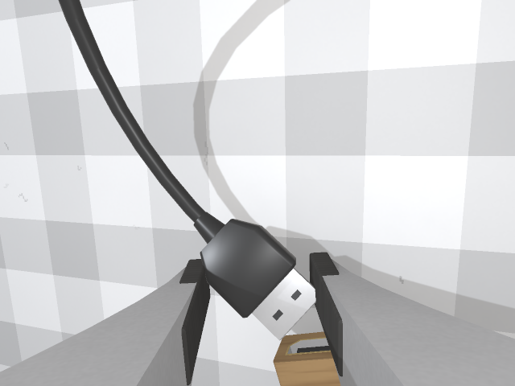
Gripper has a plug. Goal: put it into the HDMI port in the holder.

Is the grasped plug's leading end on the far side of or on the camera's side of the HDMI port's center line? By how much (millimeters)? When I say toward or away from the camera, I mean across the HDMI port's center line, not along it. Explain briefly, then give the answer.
Tip at (301, 316), HDMI port at (319, 344)
Gap along the axis ≈ 7.3 mm
Pushed straight in, it lands at (309, 344)
Its miss has a component of 2.6 px away from the camera
Scale that way ≈ 2.4 px/mm
Offset = 2.6 / 2.4 = 1.1 mm
=> Far side, 1.1 mm

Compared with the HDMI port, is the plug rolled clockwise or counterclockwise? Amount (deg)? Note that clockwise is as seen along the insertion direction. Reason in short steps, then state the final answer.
Across its tip, its midline runs from (280, 338) to (321, 293)
Matched to the HDMI port, that would run from (282, 334) to (321, 296)
So it's rolled about 18° counterclockwise
=> Counterclockwise, 18°

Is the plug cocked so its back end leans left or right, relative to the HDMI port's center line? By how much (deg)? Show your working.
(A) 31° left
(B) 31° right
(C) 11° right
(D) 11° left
Tip at (301, 316)
20 mm back along its center line: (238, 255)
If it were straight, that would be at (277, 234)
The difference has a component of 44.7 px left
At about 4.3 px/mm, that's 44.7 / 4.3 = 10.4 mm
Its back end leans asin(10.4 / 20) = 31° that way, so its tip points right
=> A

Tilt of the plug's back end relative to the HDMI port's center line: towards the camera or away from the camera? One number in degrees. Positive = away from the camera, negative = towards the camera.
+14

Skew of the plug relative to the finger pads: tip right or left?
Right
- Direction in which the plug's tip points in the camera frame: [0.73, 0.67, -0.14]
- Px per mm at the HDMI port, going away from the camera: 2.4
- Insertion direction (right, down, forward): [0.28, 0.96, 0.11]
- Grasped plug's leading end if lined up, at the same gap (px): (311, 315)
